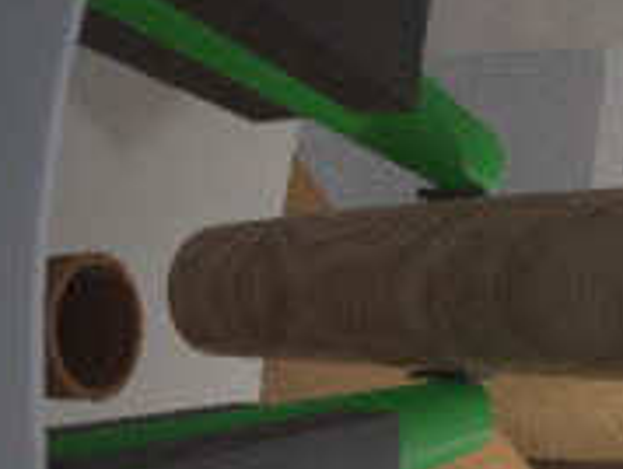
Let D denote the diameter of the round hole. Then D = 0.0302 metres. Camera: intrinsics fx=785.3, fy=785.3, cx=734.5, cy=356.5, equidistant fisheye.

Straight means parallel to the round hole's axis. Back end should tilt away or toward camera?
away
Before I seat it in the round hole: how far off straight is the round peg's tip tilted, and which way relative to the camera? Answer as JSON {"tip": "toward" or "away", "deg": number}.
{"tip": "away", "deg": 19}
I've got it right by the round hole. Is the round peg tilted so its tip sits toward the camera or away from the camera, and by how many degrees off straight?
Tip away from the camera, 19°
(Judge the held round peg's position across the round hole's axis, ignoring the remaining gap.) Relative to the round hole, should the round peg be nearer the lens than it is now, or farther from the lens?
Nearer
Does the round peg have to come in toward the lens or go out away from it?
in
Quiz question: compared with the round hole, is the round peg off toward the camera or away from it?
Away from it
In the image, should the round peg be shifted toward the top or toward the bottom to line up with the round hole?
Toward the bottom
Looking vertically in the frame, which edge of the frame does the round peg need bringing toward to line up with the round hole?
The bottom edge
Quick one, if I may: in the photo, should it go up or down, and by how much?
Down, 7.6 mm
